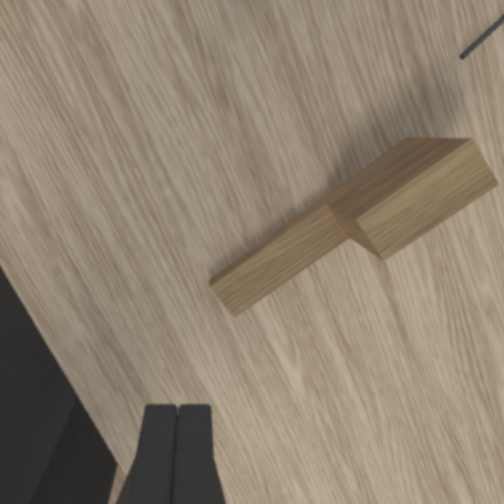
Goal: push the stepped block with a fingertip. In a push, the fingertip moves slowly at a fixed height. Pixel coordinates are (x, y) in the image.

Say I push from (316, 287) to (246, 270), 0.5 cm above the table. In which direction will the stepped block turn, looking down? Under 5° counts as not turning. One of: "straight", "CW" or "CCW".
CW

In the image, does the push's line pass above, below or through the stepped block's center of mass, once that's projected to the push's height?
Below it

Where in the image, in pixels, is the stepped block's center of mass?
(365, 210)
